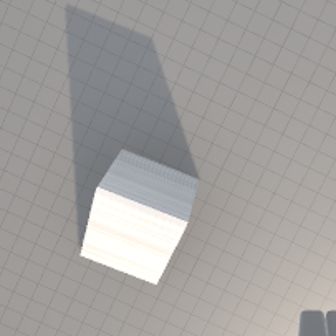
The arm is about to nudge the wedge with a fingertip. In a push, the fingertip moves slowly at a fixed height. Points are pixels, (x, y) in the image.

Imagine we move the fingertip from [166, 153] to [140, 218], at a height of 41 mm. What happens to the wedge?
It slides along with almost no turn.
